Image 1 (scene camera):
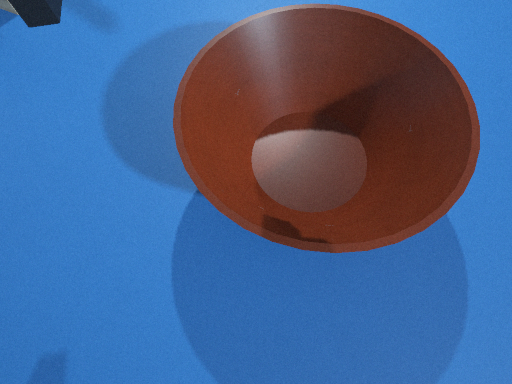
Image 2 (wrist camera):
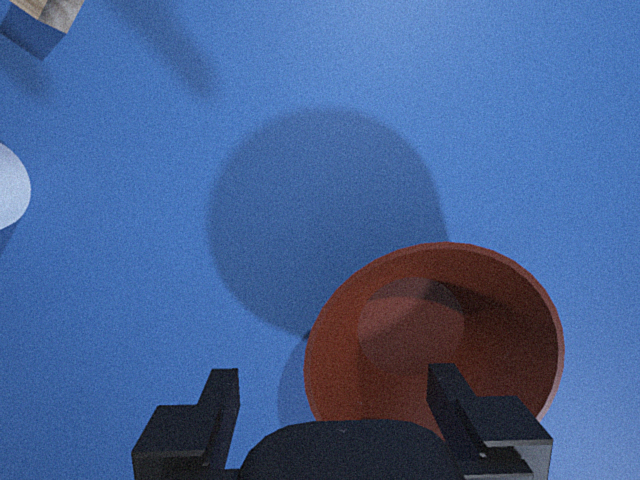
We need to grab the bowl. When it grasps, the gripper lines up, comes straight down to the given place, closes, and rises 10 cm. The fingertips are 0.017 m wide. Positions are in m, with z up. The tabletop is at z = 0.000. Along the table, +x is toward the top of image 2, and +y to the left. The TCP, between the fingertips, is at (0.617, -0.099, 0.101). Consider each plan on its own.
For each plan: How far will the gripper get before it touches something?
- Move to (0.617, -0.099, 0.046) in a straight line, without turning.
All the way
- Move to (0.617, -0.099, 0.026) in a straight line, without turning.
All the way
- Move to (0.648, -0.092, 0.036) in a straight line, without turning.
About 0.060 m
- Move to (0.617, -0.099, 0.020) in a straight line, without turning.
All the way
